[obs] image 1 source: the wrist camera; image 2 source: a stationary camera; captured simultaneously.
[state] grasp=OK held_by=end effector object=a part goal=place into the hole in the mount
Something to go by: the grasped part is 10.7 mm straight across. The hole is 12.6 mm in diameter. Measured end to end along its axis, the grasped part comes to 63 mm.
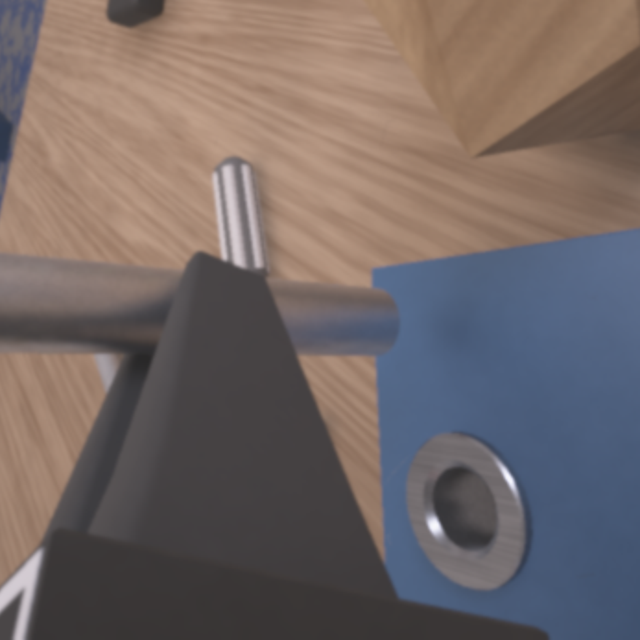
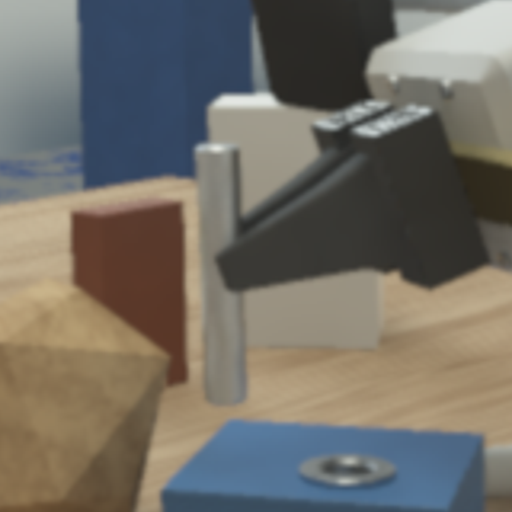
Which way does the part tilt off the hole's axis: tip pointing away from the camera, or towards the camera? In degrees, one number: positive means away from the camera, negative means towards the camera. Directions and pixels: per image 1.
0.8

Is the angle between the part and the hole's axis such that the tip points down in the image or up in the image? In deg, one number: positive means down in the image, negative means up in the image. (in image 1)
0.9

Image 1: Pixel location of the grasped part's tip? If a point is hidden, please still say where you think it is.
(377,322)

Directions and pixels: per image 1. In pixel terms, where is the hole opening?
(458,509)

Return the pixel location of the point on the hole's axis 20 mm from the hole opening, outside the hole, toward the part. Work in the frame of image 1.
(370,529)

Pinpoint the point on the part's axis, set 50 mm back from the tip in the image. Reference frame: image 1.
(73,306)

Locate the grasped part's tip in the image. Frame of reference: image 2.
(226,400)

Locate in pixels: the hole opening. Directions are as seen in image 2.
(347,467)

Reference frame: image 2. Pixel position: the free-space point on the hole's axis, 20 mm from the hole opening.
(346,387)

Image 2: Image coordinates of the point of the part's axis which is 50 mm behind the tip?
(219,199)

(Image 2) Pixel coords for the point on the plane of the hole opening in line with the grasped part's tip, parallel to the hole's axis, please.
(227,460)

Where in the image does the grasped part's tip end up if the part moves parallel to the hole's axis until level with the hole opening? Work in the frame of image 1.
(440,323)

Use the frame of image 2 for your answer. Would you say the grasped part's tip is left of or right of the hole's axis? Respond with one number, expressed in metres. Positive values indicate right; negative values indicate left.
-0.029

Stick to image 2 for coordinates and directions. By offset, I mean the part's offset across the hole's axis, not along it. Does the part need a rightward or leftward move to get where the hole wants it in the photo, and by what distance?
Rightward, 29 mm
